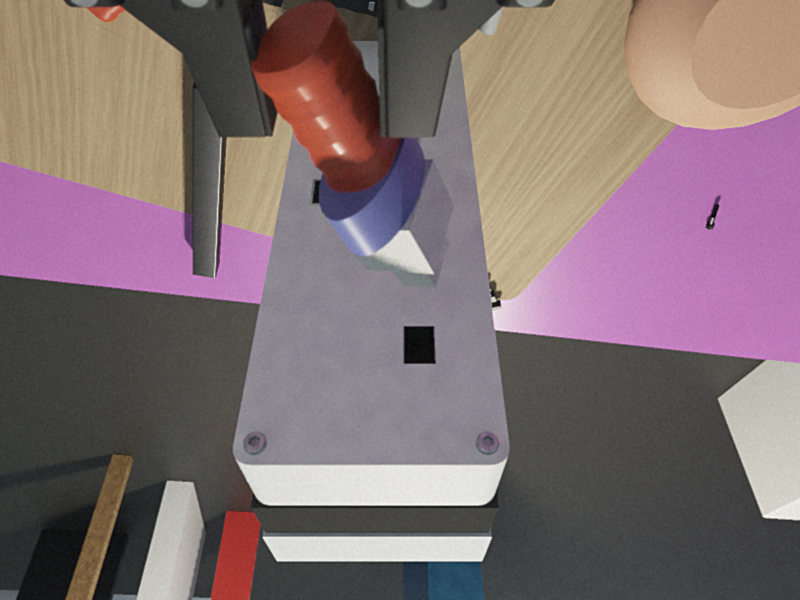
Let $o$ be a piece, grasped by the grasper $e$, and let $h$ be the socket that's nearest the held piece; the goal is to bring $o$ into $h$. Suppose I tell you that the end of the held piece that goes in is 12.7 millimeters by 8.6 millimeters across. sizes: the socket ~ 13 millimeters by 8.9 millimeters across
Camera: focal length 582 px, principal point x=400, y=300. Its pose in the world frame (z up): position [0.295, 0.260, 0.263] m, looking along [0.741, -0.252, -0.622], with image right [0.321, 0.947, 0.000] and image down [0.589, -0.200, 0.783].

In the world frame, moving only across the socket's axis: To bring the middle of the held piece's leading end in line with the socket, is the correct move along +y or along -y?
-y
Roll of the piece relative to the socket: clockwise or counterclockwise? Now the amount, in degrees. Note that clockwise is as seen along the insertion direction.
19° clockwise
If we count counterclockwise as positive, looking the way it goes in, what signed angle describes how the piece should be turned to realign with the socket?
19°
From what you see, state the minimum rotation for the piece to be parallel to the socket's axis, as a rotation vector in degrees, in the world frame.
[-2, -6, -21]
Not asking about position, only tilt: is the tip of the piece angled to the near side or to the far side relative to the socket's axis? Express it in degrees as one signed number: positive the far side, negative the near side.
7
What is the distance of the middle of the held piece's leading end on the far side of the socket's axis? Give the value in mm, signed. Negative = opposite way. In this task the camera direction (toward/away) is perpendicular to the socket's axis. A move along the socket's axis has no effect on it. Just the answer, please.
1
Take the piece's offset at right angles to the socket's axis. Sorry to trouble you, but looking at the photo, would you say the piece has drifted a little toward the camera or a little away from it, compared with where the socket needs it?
away
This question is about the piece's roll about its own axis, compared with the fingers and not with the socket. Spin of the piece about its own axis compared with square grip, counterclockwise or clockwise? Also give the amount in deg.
18° clockwise
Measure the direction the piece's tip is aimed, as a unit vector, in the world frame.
[0.99, 0.04, -0.10]
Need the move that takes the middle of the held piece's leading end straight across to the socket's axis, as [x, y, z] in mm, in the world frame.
[-0.3, -0.9, 1.0]
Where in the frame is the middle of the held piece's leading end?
x=426, y=265
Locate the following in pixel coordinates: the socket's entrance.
x=419, y=344
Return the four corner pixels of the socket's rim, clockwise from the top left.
x=403, y=325, x=434, y=325, x=435, y=364, x=403, y=364
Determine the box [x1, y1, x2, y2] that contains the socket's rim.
[403, 325, 435, 364]
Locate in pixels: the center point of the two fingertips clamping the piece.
x=329, y=118
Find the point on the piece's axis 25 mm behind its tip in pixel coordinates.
x=387, y=198
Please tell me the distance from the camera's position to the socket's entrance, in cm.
16.5 cm
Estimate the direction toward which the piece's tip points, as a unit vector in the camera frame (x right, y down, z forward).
[0.35, 0.50, 0.79]
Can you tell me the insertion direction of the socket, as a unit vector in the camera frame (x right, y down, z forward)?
[0.00, 0.62, 0.78]
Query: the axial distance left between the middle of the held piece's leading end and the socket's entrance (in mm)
32
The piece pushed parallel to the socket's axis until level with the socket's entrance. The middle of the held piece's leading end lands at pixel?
x=422, y=341
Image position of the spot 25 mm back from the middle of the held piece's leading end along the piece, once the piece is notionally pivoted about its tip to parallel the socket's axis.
x=430, y=184
